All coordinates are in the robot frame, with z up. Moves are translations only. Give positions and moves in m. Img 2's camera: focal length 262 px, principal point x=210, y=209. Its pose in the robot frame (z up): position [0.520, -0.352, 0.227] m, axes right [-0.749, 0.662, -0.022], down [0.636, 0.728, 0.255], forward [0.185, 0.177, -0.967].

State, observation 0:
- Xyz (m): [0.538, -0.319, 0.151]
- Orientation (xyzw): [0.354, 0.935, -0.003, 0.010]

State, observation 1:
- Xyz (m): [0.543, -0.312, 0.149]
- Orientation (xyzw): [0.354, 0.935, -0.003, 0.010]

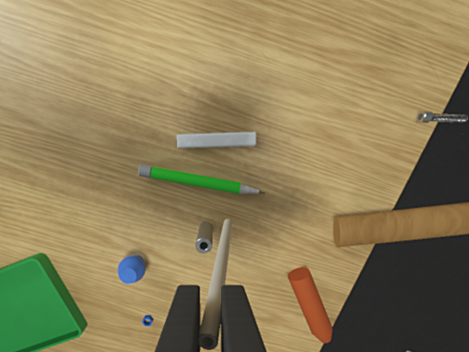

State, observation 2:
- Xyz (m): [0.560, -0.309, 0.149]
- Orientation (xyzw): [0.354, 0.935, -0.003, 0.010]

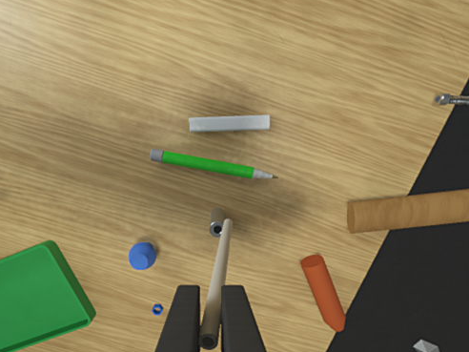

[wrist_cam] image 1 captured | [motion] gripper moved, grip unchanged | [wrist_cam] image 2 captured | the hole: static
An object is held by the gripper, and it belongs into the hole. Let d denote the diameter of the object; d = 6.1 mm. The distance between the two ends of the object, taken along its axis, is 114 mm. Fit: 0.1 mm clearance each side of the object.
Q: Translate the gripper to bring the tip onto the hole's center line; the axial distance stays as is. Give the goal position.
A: [0.570, -0.308, 0.149]
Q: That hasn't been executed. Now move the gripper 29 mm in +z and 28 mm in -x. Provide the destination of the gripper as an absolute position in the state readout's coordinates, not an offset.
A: [0.532, -0.309, 0.178]
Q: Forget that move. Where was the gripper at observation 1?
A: [0.543, -0.312, 0.149]
